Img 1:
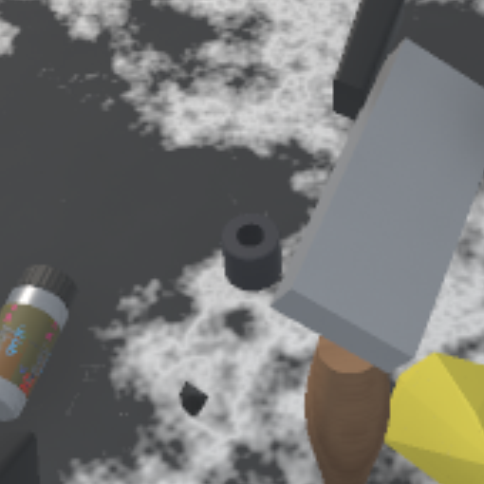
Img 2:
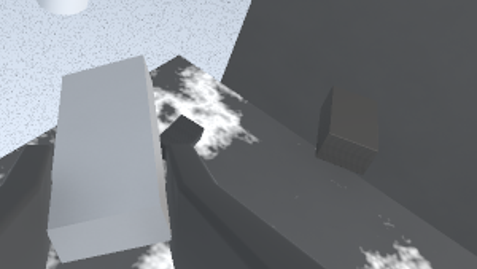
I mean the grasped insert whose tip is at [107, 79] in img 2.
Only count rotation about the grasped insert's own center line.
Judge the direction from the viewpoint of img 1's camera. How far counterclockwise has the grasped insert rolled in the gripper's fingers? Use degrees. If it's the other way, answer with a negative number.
-17
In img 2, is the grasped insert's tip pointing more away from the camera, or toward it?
Away
